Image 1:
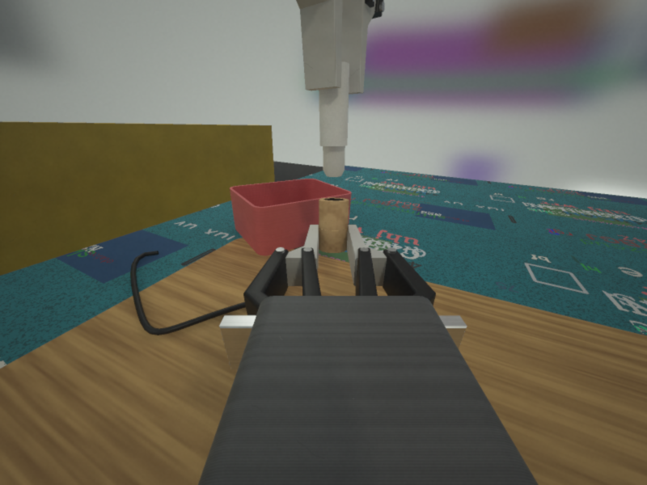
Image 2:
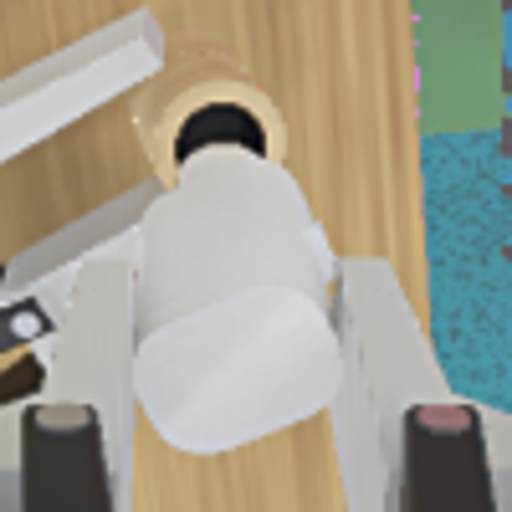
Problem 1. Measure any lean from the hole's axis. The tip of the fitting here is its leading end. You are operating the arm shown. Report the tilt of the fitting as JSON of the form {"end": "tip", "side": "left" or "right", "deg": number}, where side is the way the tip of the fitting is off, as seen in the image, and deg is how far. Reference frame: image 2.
{"end": "tip", "side": "right", "deg": 9}
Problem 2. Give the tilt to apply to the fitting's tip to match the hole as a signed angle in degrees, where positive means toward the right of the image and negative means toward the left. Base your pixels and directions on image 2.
-9°
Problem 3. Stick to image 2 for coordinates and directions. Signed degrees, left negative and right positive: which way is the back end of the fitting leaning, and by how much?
-9°
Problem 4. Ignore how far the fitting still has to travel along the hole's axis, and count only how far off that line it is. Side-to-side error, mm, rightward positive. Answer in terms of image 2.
-2.5 mm
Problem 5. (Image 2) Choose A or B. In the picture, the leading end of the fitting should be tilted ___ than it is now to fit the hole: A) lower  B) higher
A
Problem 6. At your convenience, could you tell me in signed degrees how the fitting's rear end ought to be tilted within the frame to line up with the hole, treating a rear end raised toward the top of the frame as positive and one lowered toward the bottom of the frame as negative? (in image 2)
+3°
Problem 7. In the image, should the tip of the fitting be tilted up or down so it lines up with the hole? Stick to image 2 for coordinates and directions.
down
